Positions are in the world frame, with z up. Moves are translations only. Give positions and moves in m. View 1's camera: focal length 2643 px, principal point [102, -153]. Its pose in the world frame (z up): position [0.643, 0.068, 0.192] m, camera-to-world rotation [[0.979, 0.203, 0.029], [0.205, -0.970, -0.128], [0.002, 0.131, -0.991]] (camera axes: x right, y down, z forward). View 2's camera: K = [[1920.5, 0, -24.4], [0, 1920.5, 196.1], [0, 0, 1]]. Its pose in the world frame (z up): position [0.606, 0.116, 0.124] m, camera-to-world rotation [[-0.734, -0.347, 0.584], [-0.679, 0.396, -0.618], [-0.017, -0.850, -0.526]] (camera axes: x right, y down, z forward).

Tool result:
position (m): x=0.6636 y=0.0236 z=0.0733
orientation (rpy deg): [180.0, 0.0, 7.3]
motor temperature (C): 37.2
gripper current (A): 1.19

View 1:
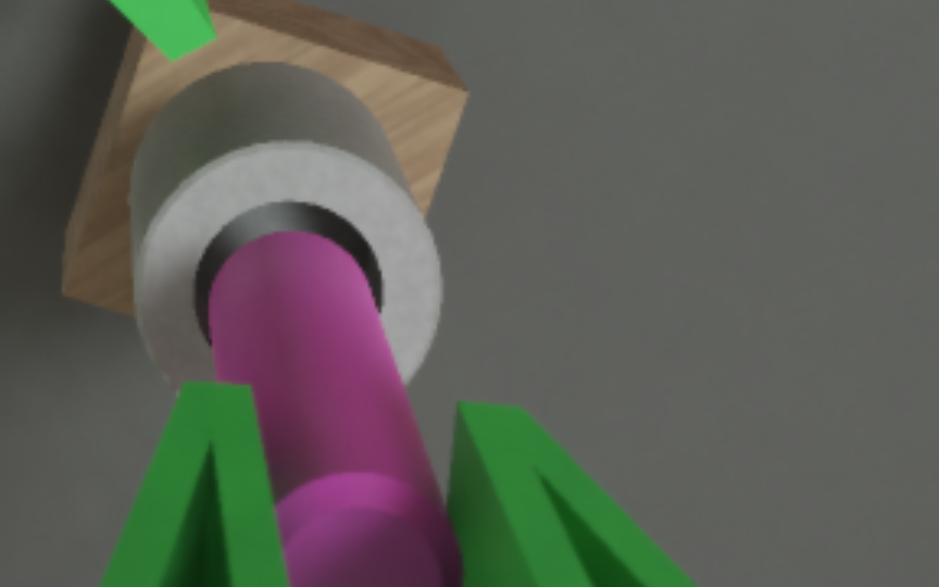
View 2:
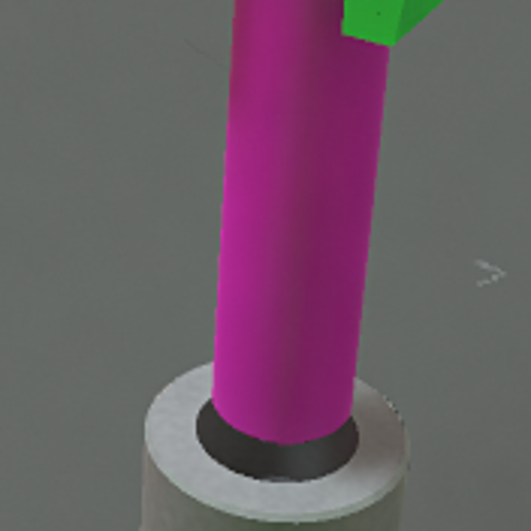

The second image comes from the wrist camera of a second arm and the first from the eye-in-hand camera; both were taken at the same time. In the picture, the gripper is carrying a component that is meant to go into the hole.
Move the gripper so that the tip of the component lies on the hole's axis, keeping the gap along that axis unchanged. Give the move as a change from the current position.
x=0.0000 y=0.0002 z=0.0000
